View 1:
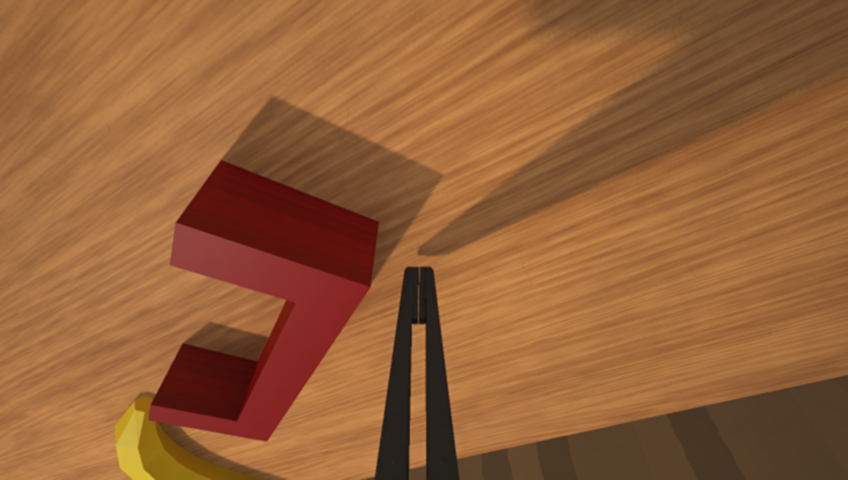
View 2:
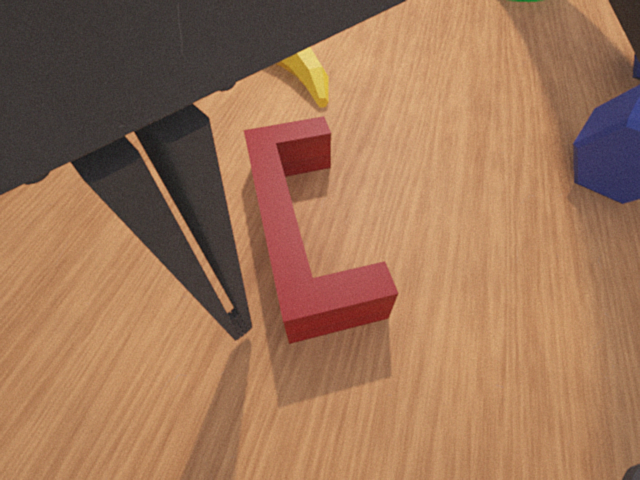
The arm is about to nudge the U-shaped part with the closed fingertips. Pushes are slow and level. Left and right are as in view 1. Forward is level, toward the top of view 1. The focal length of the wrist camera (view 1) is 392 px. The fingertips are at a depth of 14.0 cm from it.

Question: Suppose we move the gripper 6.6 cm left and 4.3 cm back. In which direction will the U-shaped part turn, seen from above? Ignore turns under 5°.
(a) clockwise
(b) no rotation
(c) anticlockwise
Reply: b

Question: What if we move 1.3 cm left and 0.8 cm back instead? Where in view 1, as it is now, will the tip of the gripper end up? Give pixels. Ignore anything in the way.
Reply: (384, 284)
